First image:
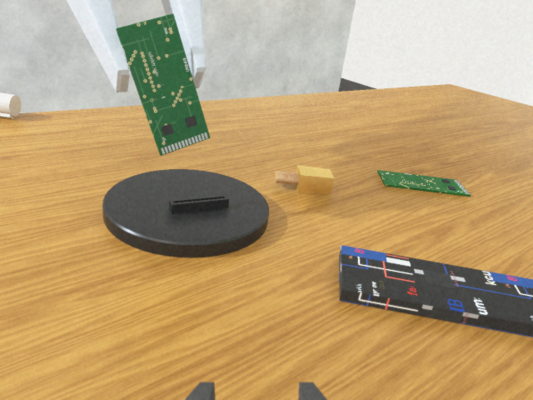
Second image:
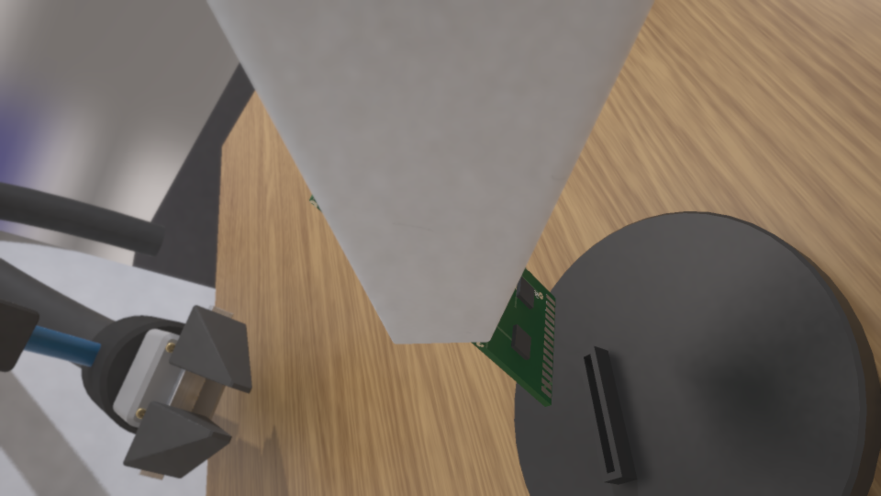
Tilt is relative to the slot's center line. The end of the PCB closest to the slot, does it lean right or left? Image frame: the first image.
It leans right.
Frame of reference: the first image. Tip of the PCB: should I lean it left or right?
Left.
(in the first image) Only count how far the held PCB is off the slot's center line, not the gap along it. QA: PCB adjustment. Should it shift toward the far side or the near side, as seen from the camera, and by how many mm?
Near side, 9 mm
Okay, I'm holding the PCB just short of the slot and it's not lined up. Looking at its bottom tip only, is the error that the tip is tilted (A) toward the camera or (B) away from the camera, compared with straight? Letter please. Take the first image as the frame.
A
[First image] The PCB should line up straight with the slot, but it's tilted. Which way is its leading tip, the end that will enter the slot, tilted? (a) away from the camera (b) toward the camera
b
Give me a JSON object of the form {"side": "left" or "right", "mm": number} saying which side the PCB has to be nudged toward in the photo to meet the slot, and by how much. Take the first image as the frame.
{"side": "right", "mm": 10}
